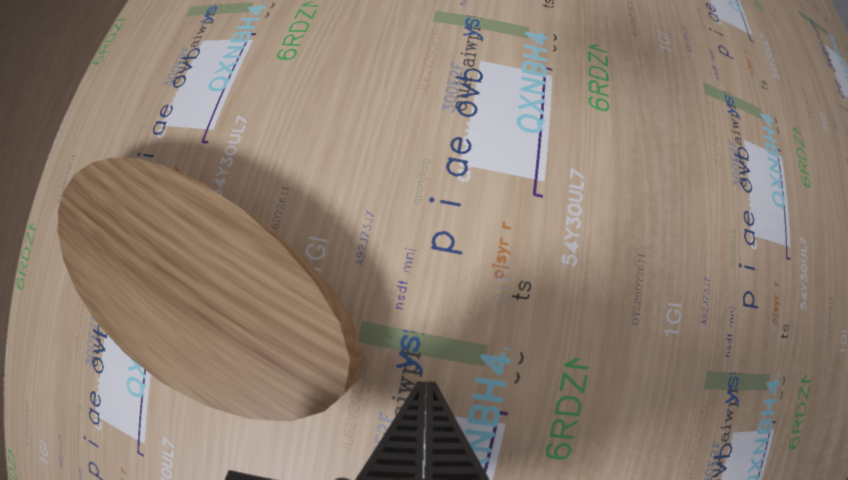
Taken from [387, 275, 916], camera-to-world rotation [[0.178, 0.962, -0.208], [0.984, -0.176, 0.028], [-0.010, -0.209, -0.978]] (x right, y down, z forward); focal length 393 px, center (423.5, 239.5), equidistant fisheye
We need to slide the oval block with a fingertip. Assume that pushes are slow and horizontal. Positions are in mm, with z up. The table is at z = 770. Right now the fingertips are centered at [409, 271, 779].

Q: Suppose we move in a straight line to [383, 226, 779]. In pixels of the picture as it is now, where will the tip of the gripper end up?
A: [291, 335]

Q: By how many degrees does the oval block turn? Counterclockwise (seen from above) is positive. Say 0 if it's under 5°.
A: 0
